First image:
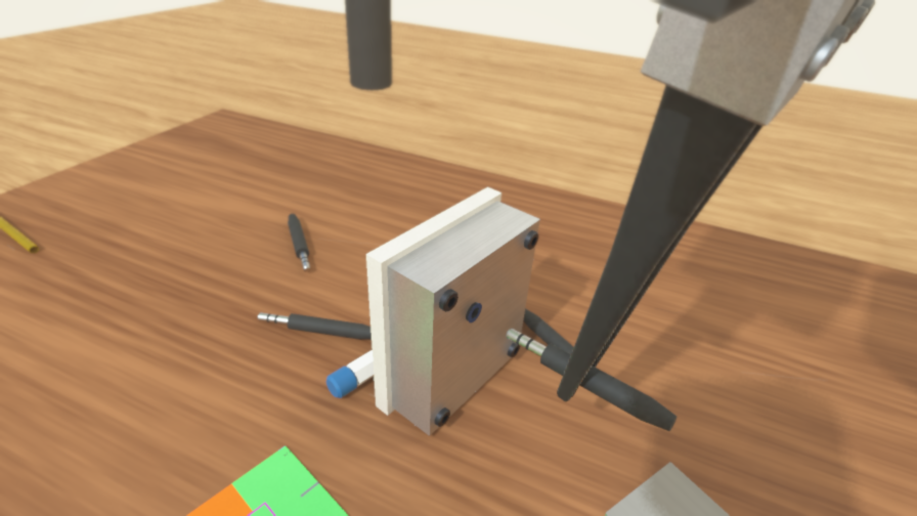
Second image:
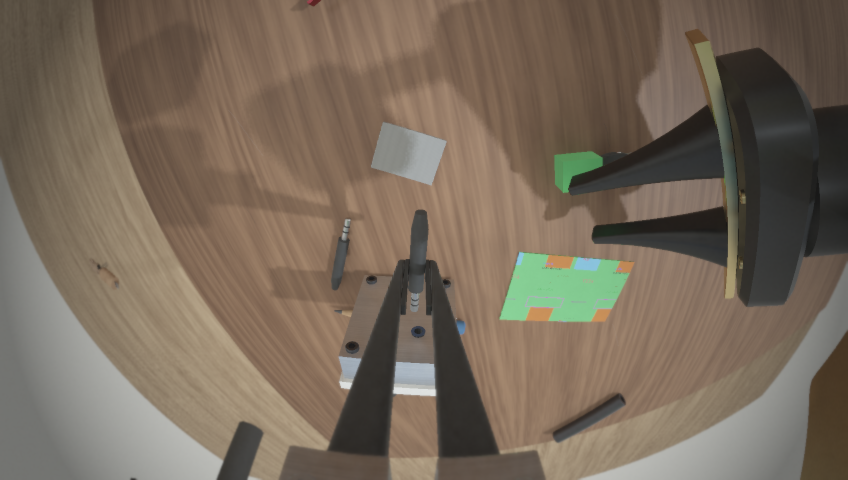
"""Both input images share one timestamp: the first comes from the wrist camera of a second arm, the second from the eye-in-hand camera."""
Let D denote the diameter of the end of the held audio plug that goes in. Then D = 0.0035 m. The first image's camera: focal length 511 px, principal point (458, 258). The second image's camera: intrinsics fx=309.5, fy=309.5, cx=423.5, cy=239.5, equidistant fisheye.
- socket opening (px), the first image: (475, 313)
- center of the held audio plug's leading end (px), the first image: (508, 332)
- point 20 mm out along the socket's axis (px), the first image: (528, 343)
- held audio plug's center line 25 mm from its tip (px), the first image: (579, 372)
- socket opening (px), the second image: (418, 331)
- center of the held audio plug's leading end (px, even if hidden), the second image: (414, 310)
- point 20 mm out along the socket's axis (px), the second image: (418, 300)
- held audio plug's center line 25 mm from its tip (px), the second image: (417, 269)
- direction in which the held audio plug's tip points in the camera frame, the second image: [-0.07, 0.82, 0.57]
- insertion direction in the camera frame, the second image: [-0.02, 0.86, 0.50]
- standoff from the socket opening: 11.7 mm
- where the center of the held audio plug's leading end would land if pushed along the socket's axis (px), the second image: (414, 327)
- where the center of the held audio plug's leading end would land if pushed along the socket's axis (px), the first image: (478, 315)

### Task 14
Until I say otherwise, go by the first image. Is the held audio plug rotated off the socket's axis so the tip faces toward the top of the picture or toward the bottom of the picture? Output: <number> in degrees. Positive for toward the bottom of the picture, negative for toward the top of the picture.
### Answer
0.9

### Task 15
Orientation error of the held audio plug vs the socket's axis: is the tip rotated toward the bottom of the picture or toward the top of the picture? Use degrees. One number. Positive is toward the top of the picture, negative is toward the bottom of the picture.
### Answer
-0.9

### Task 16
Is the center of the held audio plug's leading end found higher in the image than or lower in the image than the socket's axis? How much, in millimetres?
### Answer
0.1 mm lower

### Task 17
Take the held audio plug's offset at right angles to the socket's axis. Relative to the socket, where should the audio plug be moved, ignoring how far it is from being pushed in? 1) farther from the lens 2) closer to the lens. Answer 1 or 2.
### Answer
2

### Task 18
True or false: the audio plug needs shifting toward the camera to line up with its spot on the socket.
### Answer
True

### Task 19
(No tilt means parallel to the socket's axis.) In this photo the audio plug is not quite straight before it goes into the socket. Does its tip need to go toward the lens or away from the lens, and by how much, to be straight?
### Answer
Toward the lens, 5.0°

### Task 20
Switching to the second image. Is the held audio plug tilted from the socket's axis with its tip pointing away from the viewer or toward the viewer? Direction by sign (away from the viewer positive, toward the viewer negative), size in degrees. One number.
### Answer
4.4

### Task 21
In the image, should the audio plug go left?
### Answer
No

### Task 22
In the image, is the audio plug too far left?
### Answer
Yes

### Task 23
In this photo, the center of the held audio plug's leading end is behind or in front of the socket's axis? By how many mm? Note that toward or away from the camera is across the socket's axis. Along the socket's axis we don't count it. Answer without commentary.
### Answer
2.6 mm behind

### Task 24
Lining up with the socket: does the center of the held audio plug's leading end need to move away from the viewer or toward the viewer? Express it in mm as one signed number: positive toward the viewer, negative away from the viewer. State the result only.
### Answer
2.6
